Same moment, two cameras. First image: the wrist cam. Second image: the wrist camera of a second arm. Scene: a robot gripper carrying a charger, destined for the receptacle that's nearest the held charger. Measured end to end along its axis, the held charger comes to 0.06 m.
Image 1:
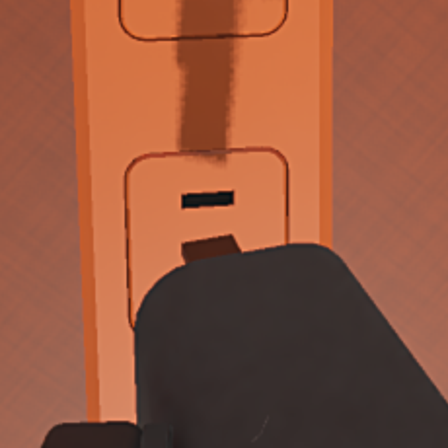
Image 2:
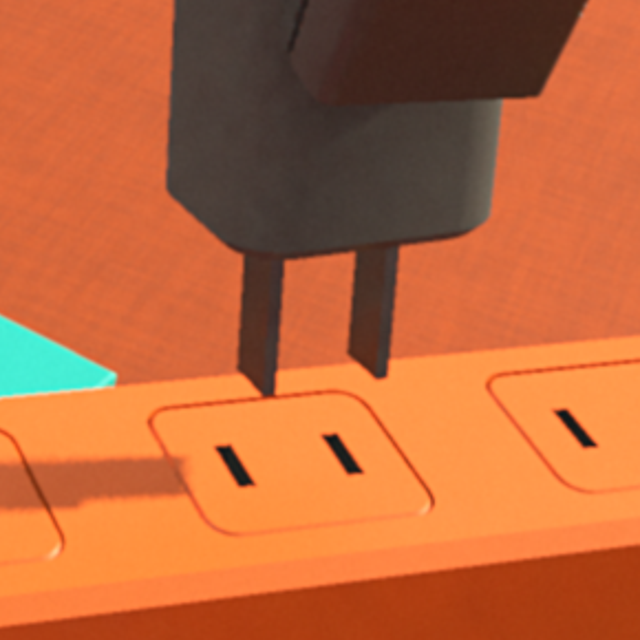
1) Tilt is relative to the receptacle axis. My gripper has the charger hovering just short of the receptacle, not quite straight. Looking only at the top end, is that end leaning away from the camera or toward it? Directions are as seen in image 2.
Away from the camera.
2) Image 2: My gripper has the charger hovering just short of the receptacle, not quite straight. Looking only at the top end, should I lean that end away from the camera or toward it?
Toward the camera.
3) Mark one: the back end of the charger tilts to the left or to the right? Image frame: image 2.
left
